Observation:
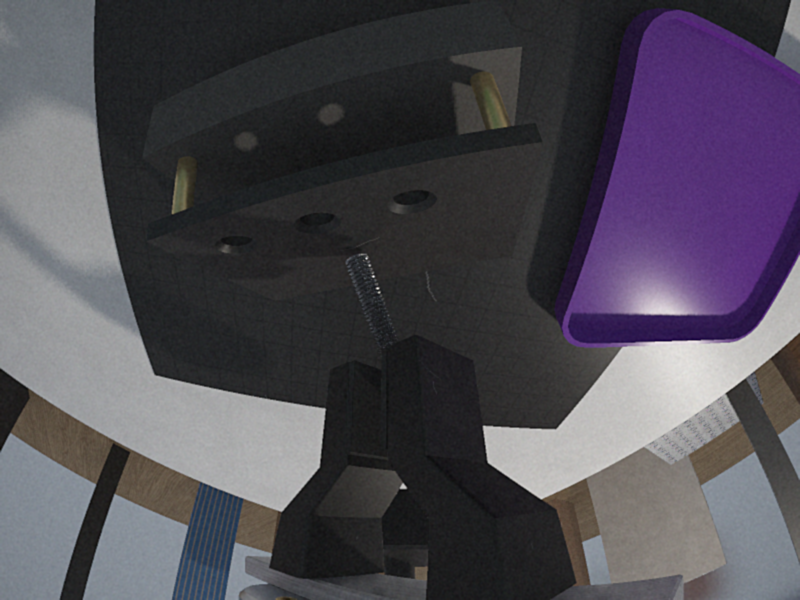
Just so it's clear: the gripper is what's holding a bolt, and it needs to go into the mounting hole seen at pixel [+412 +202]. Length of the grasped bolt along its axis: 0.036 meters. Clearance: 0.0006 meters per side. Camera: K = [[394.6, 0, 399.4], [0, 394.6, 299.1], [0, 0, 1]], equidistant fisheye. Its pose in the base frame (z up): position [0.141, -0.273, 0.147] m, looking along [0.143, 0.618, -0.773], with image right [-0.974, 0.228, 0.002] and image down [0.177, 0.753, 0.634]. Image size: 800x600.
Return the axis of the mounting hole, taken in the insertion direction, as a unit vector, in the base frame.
[0.00, -0.61, -0.79]
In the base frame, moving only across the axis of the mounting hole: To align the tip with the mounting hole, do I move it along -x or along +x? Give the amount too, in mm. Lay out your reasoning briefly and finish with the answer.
Move right ≈ 14.0 mm, along [-0.99, 0.14, -0.11]
Move to the far side ≈ -22.3 mm, along [0.17, 0.78, -0.60]
x: 14.0 × -0.99 + -22.3 × 0.17 = -17.7 mm
Answer: -x, 17.7 mm
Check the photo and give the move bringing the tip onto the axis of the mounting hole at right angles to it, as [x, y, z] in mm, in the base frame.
[-17.7, -15.4, 11.9]
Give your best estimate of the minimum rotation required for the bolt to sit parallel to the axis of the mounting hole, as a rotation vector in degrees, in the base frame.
[7, 9, -7]
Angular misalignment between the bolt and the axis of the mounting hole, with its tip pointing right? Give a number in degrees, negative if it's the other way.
-12
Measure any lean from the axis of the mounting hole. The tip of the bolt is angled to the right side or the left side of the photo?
It is angled to the left side.
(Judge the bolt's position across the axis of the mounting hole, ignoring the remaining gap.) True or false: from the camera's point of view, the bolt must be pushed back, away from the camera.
False
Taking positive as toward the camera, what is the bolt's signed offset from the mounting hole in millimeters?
-22.3 mm
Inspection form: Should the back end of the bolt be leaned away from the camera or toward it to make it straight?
The back end should be leaned 5° toward the camera.
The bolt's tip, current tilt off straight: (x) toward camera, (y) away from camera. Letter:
x
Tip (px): [355, 257]
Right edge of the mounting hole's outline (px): [430, 200]
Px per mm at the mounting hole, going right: 5.0
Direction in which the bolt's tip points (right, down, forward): [-0.35, -0.93, 0.14]
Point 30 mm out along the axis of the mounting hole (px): [437, 352]
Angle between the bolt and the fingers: 30°
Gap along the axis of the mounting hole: 1.8 mm
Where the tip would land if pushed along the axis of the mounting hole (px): [355, 251]
